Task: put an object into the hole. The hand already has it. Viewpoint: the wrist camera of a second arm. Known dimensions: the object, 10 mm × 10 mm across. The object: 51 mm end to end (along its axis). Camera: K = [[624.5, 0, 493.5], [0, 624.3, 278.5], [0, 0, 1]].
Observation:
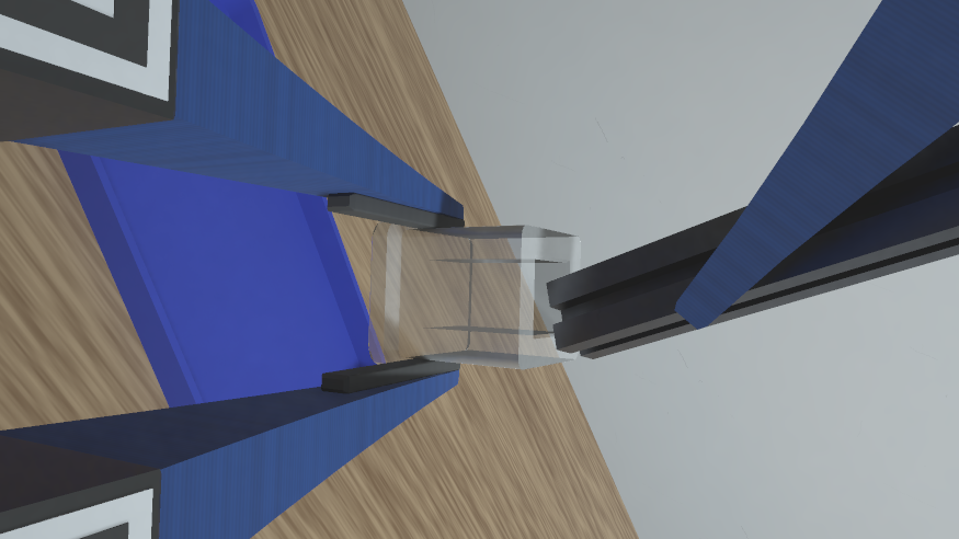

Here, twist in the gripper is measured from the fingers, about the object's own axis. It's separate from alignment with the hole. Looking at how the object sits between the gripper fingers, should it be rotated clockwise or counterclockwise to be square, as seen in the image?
Counterclockwise
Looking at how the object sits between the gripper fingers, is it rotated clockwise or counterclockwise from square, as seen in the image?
Clockwise
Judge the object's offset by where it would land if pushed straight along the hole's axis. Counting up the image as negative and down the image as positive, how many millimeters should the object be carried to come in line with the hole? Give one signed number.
-3.5 mm
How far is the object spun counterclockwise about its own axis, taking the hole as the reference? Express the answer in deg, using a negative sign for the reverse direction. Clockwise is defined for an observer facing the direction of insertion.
-13
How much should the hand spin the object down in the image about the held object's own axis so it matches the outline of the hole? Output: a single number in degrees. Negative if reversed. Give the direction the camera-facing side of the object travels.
13
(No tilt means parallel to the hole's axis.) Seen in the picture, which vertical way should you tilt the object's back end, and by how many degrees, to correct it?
Down, 19°
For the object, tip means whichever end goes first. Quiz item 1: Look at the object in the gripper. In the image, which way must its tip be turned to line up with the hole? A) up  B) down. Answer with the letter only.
A
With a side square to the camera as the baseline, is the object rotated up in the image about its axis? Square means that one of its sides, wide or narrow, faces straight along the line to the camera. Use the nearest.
yes
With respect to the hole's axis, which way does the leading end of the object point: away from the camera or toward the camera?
away
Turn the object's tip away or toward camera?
toward
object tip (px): [570, 321]
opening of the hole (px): [552, 297]
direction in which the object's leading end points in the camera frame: [-0.77, 0.32, 0.55]
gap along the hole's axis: 3.0 mm
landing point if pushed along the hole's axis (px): [551, 320]
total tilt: 20°
